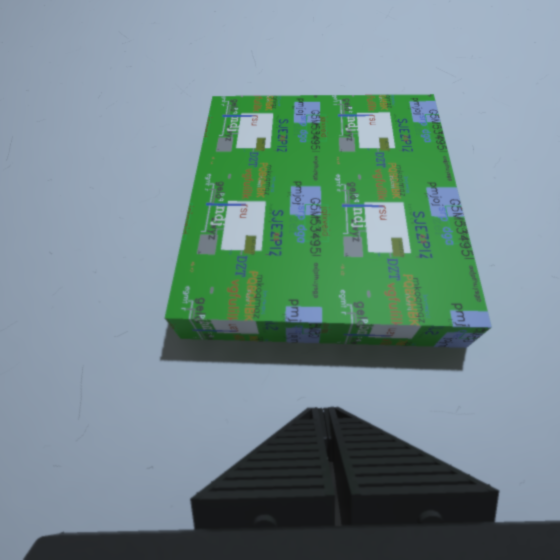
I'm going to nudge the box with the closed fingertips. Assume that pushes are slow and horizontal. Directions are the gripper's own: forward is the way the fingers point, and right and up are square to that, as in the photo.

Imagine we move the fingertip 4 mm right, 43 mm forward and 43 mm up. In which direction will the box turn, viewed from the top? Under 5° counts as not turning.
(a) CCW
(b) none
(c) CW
b

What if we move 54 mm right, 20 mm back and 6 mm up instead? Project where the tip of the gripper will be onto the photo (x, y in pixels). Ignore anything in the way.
(516, 439)

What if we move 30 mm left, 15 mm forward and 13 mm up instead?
(239, 367)
